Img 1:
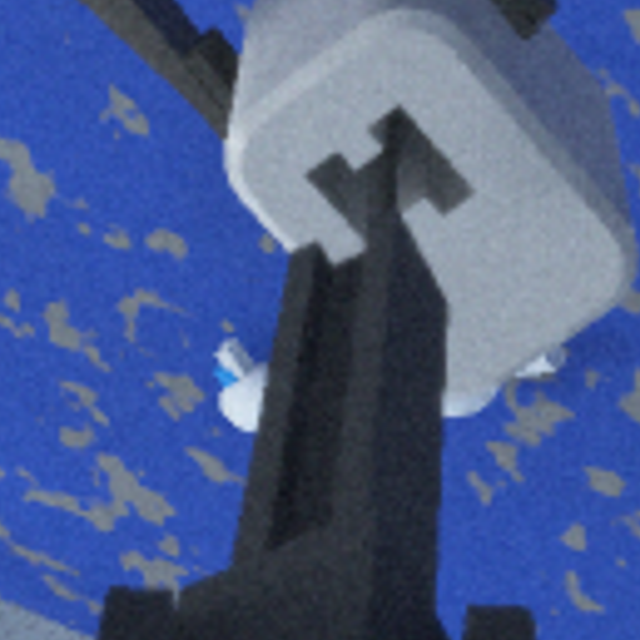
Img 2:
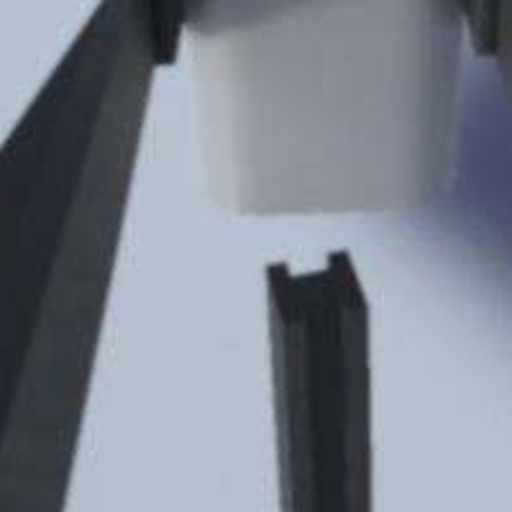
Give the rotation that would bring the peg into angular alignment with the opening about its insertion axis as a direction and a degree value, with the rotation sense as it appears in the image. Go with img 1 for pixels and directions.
anticlockwise 12 deg
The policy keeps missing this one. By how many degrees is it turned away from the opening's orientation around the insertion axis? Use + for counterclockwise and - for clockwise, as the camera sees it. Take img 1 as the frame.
-12°
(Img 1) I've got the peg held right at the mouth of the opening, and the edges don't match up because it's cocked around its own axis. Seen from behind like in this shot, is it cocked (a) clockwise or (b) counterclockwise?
a
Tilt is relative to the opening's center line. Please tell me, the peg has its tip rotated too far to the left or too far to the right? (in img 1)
Too far to the right.
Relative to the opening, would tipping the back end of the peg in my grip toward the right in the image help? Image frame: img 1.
Yes
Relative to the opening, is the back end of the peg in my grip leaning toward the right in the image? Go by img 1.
No
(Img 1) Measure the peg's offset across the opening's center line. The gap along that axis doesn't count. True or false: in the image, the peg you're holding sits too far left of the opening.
True
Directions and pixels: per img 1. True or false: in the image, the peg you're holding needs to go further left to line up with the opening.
False
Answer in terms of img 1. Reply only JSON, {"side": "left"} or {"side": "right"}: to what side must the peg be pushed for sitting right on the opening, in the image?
{"side": "right"}
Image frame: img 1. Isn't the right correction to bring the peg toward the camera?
No
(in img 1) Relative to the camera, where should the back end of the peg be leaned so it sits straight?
Away from the camera
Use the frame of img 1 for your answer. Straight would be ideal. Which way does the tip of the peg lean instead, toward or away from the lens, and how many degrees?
Away from the lens, 3°
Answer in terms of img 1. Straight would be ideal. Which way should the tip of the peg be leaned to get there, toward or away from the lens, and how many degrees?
Toward the lens, 3°
